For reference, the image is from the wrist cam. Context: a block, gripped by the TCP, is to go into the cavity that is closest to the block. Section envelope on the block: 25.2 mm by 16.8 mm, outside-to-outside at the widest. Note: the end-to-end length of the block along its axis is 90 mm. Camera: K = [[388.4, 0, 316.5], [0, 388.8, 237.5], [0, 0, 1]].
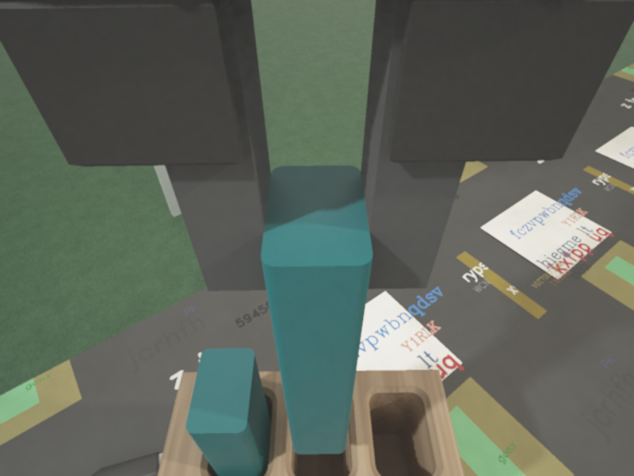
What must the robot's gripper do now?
It's lined up and straight, so guide it straight in.
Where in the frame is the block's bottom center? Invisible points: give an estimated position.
x=318, y=412
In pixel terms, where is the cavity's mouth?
x=321, y=431
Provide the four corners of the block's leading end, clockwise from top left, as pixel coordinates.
x=294, y=376, x=341, y=375, x=346, y=453, x=292, y=454
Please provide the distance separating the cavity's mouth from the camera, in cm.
15.9 cm
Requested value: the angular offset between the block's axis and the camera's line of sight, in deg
20 deg
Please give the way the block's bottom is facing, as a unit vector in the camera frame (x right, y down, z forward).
[0.01, 0.70, 0.71]
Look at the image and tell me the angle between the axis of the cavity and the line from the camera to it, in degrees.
18 deg
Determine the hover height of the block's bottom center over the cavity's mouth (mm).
18 mm
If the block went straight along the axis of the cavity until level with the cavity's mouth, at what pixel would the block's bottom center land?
x=318, y=430
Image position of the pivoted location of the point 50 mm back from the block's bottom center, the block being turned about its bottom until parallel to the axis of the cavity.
x=319, y=333
